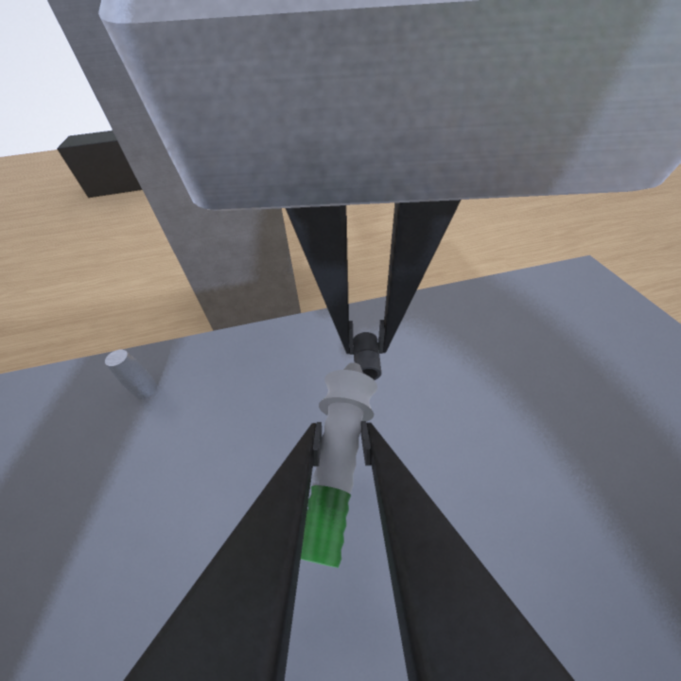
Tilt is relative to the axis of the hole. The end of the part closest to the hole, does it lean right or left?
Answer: It leans right.
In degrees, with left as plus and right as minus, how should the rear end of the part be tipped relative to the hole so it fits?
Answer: -12°
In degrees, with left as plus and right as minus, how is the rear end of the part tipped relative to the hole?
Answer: +12°
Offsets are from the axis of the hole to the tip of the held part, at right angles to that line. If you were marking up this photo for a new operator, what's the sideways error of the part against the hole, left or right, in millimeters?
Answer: Left, 7.0 mm
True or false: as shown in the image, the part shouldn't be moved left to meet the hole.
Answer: True
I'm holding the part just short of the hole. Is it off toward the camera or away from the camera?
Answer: It's off toward the camera.
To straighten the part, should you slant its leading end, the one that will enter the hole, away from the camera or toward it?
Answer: away
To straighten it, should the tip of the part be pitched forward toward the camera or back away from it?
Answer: The tip should be pitched back away from the camera.
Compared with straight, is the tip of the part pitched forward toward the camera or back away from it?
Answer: The tip is pitched forward toward the camera.
